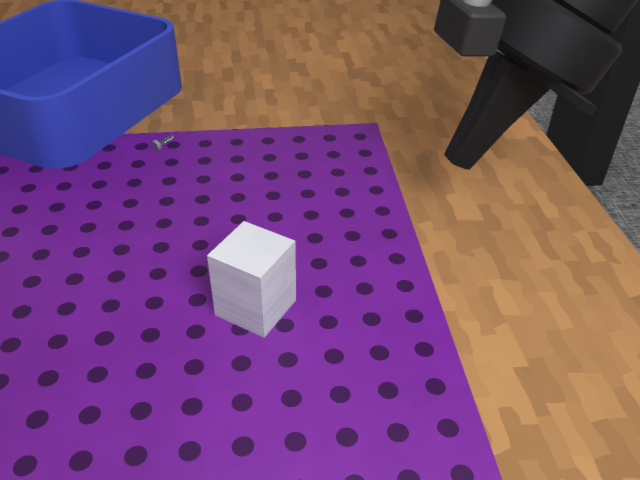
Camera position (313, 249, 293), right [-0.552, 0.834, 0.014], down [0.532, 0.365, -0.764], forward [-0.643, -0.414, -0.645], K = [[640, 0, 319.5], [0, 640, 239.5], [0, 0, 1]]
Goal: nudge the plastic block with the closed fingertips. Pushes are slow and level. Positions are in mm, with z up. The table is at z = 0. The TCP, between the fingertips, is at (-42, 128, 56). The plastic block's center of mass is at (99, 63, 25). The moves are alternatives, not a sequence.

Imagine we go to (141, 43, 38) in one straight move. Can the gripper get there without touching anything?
No.

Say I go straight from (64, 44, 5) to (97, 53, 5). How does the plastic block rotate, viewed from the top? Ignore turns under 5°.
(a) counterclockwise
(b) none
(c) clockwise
a

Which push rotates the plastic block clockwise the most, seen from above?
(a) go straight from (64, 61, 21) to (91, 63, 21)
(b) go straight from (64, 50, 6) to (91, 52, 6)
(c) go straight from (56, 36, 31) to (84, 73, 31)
(c)

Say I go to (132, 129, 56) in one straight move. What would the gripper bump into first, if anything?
Nothing

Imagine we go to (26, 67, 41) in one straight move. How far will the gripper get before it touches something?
All the way

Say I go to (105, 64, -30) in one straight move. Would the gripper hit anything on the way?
Yes
